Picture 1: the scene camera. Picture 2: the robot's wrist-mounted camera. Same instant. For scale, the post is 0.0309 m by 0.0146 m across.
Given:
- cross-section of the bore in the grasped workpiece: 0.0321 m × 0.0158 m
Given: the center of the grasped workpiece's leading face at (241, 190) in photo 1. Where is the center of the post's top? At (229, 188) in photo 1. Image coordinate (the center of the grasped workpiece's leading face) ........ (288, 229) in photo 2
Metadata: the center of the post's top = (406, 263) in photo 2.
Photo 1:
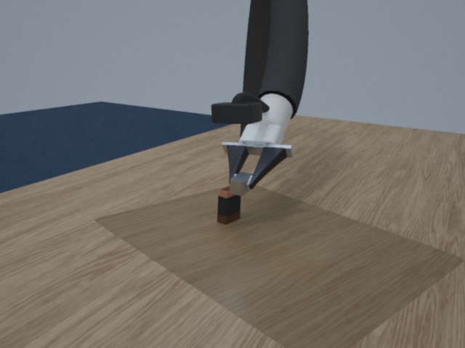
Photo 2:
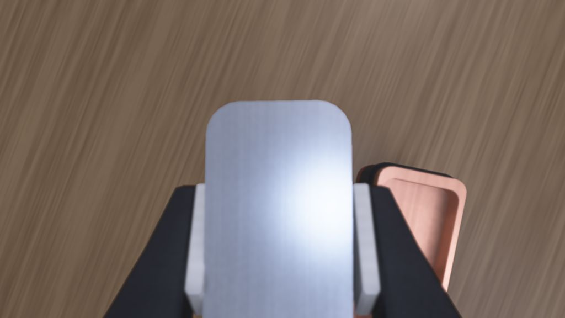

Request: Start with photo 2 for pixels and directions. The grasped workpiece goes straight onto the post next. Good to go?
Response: No. Swing the grasped workpiece's tail end 3° down in the image, pivoting on its leading end. Roll it 12° clockwise, as seen from its tail end. Shift the grasped workpiece 19 mm right and 6 mm down in the image. Then push it straight on.
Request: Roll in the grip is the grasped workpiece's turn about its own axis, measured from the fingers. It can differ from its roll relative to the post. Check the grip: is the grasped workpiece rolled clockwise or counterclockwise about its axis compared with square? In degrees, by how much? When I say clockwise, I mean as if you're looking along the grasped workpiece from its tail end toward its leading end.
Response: 0°
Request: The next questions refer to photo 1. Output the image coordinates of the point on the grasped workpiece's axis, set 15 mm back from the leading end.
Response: (241, 179)
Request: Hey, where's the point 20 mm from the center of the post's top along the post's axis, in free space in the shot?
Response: (230, 173)
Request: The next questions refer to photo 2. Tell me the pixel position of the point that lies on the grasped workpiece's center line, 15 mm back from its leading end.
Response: (279, 234)
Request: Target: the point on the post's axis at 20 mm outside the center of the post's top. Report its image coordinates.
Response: (430, 289)
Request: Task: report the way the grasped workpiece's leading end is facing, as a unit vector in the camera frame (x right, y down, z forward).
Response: [0.09, 0.09, 0.99]
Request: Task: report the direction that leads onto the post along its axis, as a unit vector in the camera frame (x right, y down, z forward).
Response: [0.09, 0.03, 1.00]
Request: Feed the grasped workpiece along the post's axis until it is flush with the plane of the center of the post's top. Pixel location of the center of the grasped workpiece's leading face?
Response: (289, 228)
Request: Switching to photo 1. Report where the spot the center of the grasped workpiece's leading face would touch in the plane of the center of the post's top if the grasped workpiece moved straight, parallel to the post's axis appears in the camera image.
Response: (241, 192)
